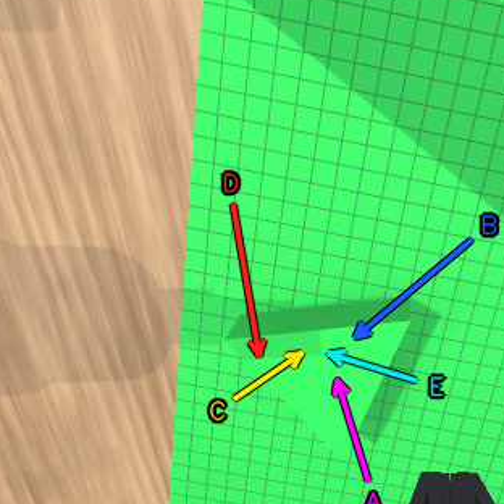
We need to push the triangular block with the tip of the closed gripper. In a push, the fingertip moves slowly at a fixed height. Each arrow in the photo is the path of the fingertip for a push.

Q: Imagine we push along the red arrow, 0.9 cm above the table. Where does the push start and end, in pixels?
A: From (233, 205) to (259, 355)

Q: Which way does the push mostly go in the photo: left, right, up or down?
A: down

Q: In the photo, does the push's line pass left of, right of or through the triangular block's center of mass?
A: Left of it

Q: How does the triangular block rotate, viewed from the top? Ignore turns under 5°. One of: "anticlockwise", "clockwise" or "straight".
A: anticlockwise
